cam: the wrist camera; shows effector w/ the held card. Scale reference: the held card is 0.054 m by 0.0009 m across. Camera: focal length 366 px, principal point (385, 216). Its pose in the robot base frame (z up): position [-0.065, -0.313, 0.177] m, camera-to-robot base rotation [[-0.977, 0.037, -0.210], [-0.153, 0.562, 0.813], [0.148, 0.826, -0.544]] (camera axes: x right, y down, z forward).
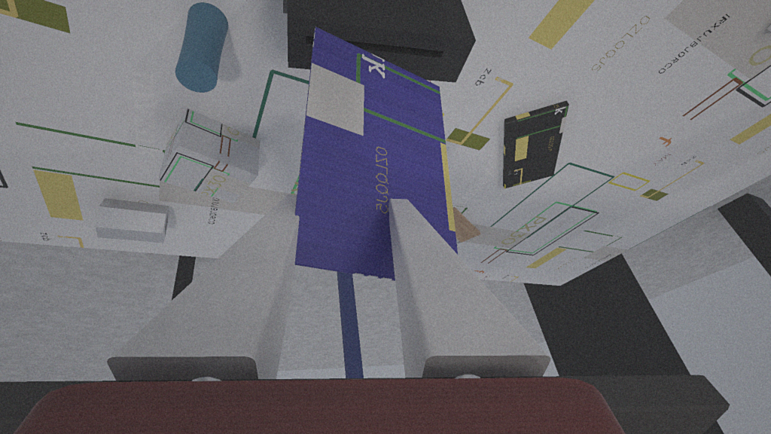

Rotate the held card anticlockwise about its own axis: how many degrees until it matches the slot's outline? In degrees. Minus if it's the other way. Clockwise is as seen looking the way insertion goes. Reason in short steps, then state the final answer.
Across its leading end, its midline runs from (319, 29) to (436, 85)
Matched to the slot, that would run from (314, 47) to (446, 70)
So it's rolled about 18° clockwise
=> 18
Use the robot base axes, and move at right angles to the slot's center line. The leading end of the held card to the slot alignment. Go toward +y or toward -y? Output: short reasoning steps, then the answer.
Move to the right ≈ -1.2 mm, along [-0.95, -0.30, 0.04]
Move away from the viewer ≈ 3.2 mm, along [-0.30, 0.95, -0.10]
y: -1.2 × -0.3 + 3.2 × 0.95 = 3.4 mm
=> +y
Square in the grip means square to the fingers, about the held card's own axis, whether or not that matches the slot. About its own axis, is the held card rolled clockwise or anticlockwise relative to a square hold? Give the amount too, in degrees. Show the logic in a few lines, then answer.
Across its leading end, its midline runs from (319, 29) to (436, 85)
Square in the fingers, that would run from (314, 54) to (448, 65)
So it's rolled about 24° clockwise
=> Clockwise, 24 degrees
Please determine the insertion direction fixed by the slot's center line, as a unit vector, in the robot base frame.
[-0.01, -0.10, -0.99]
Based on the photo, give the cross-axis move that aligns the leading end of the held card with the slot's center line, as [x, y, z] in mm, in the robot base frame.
[0.2, 3.4, -0.3]
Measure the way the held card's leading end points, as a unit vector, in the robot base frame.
[-0.11, -0.14, -0.98]
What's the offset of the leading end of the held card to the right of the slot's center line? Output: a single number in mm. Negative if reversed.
1.2
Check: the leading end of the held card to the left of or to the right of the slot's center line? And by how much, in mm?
Right, 1.2 mm
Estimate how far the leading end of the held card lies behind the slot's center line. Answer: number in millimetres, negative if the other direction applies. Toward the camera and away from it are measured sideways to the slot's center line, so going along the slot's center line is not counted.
-3.2
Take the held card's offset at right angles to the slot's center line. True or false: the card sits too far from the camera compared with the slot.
False
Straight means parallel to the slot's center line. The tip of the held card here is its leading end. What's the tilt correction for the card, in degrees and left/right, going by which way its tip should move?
7° left
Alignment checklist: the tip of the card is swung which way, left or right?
right
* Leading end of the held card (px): (382, 59)
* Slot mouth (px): (377, 47)
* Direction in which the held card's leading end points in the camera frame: [-0.01, -0.89, 0.45]
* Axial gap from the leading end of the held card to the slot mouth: 11.5 mm
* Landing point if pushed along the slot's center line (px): (379, 40)
